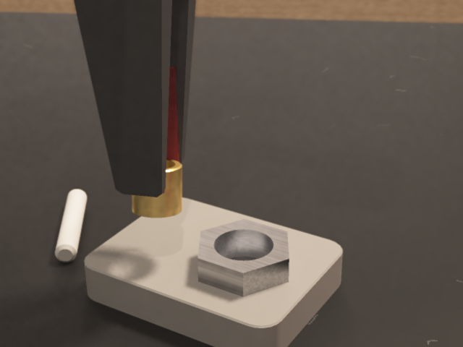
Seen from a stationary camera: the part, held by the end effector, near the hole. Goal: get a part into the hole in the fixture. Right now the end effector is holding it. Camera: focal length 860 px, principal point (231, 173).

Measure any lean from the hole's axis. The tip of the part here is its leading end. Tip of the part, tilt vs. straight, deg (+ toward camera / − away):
11°
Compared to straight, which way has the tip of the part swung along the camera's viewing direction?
Toward the camera
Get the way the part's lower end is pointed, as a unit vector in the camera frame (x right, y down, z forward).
[-0.02, 0.96, 0.27]
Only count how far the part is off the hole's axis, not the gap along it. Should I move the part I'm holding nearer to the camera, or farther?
I should move it nearer.
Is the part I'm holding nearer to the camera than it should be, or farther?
It's farther than it should be.
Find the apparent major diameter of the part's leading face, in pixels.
50
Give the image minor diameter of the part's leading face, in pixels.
15
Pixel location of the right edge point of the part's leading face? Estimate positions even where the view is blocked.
(181, 210)
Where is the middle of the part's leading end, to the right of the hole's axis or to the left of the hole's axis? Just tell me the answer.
Left
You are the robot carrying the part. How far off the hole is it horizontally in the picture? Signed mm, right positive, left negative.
-26.2 mm
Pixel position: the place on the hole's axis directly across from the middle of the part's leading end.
(243, 217)
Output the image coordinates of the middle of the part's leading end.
(157, 210)
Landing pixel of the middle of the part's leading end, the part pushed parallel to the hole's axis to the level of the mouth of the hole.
(158, 236)
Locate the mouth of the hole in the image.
(243, 244)
